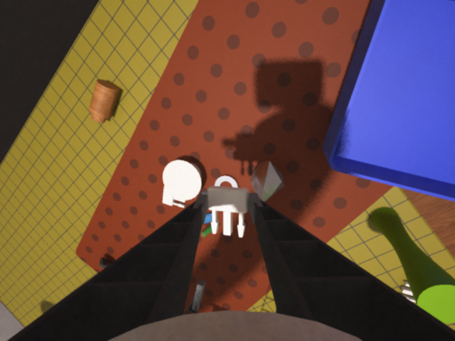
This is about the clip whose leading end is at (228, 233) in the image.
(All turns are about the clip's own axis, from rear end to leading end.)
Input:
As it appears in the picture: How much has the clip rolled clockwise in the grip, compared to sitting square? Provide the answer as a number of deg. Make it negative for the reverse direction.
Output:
16
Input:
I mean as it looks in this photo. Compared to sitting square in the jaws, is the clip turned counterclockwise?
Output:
No
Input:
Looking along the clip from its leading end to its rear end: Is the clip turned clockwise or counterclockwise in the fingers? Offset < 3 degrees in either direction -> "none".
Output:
Counterclockwise
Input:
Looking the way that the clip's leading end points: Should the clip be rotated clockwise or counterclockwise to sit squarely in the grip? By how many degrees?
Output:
16 degrees counterclockwise
